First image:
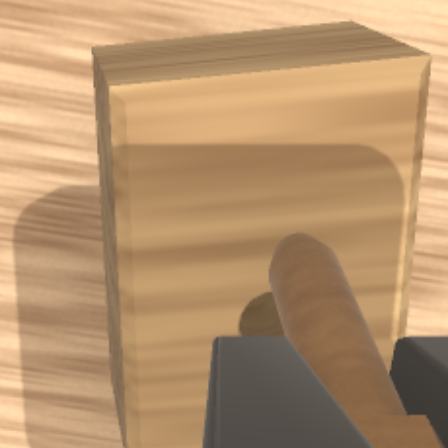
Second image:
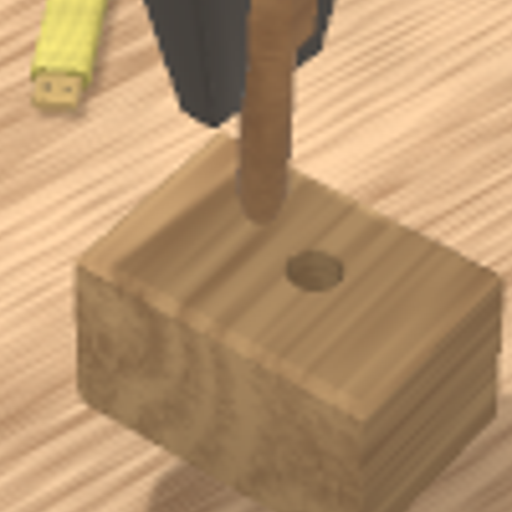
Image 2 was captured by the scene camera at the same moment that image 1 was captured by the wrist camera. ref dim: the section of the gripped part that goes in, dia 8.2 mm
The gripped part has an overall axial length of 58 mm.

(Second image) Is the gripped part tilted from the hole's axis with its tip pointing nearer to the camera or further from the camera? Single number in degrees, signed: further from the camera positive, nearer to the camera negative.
7
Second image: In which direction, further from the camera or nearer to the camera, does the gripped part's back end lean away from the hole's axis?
Nearer
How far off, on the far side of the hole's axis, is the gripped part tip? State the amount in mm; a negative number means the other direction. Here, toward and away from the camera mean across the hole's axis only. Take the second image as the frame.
8
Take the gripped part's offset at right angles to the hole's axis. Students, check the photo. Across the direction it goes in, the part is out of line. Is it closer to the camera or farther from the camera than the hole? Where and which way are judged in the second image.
Farther
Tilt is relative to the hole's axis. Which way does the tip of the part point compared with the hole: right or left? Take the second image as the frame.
Left
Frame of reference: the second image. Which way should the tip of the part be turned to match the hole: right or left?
Right
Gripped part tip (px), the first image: (297, 254)
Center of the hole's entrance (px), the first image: (274, 323)
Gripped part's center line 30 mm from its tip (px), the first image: (347, 389)
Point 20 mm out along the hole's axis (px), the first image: (314, 394)
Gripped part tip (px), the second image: (261, 209)
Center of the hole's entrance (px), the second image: (314, 269)
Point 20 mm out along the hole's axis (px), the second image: (316, 175)
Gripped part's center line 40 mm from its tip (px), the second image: (269, 39)
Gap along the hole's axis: 5 mm
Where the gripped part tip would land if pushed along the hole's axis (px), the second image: (261, 233)
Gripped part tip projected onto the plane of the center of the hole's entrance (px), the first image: (286, 240)
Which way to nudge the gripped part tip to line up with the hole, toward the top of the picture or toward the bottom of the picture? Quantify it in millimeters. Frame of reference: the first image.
Down, 11 mm
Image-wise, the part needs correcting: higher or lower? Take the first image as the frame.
Lower
